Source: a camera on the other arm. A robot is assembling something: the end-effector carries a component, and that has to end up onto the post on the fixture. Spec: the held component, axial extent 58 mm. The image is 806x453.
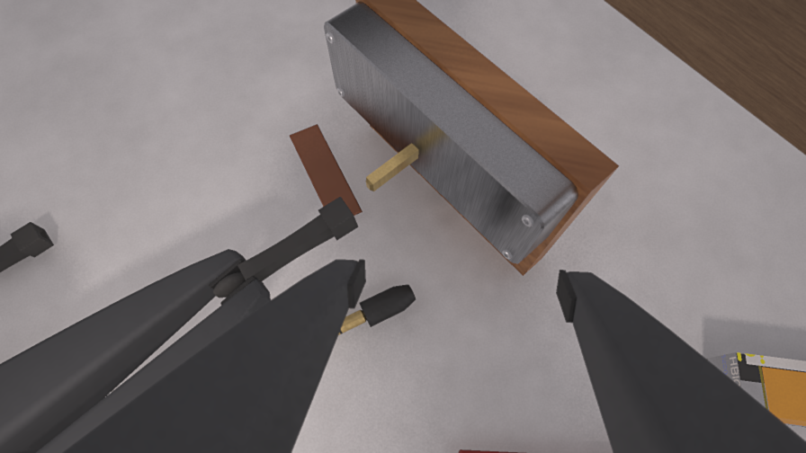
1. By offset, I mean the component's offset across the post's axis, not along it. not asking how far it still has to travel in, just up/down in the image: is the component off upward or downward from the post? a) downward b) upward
a
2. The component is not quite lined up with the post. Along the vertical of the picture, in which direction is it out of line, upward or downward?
Downward
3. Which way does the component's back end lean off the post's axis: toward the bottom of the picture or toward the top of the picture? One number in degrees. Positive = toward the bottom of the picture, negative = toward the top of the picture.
-5
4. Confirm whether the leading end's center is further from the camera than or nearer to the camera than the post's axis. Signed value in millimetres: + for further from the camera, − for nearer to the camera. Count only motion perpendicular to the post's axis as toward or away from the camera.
4.8
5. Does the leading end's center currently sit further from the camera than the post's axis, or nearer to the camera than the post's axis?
further
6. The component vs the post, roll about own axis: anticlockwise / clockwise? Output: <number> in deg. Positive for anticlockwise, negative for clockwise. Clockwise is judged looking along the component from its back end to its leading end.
2
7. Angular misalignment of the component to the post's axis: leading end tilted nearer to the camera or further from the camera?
nearer
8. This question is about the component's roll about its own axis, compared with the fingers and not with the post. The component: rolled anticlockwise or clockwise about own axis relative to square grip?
clockwise
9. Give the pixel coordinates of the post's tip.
(367, 186)
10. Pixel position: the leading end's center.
(349, 211)
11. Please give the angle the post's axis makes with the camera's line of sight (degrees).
75
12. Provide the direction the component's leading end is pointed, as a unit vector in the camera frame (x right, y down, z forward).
[0.83, -0.53, 0.16]
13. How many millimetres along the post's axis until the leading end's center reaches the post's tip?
10.9 mm
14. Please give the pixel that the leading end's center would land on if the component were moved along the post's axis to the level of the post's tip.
(371, 195)
